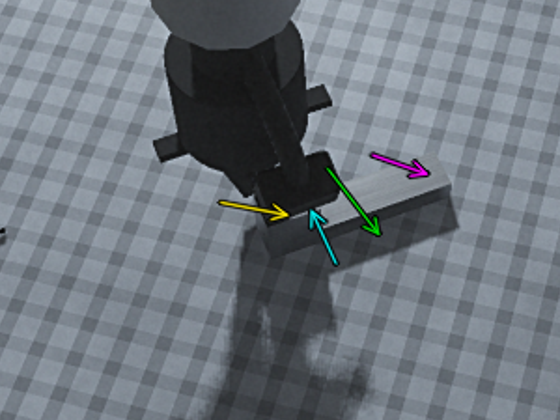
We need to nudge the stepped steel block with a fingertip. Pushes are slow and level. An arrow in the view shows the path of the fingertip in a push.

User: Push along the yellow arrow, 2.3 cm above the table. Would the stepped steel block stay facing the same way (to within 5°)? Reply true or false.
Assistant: false
